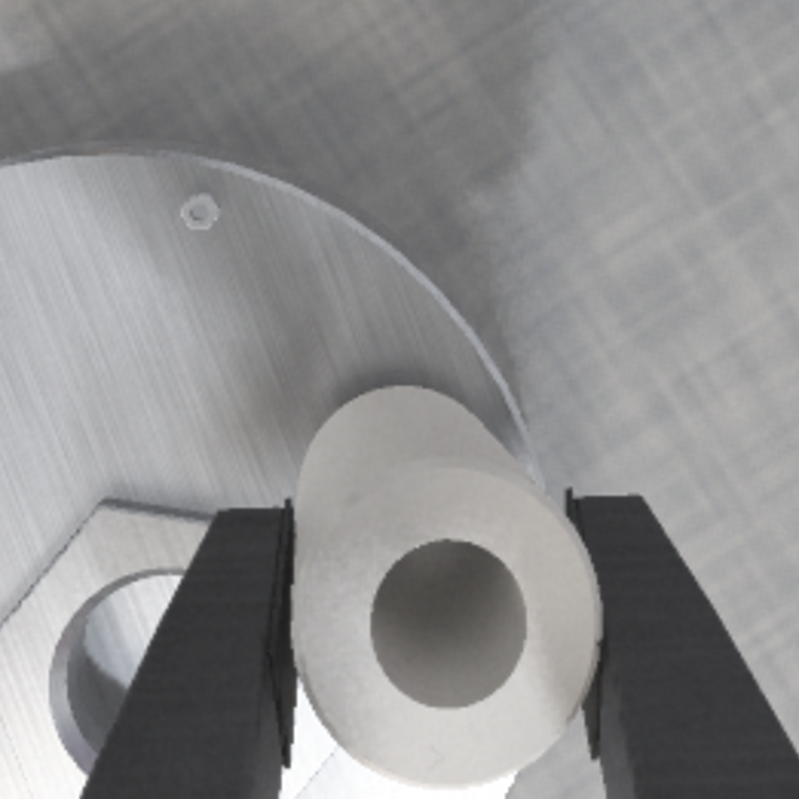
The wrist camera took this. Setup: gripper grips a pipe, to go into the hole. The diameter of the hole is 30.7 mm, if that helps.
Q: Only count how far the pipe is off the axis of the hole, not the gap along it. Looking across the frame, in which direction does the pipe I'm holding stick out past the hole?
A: To the right.
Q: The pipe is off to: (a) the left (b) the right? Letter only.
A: b
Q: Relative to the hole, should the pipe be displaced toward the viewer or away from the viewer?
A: Away from the viewer
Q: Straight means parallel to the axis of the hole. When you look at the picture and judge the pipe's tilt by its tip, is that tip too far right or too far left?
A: The tip is too far left.
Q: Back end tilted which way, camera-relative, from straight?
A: Toward the camera.
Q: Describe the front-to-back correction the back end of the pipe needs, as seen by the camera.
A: Leaning away from the camera
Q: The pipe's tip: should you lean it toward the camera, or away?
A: toward
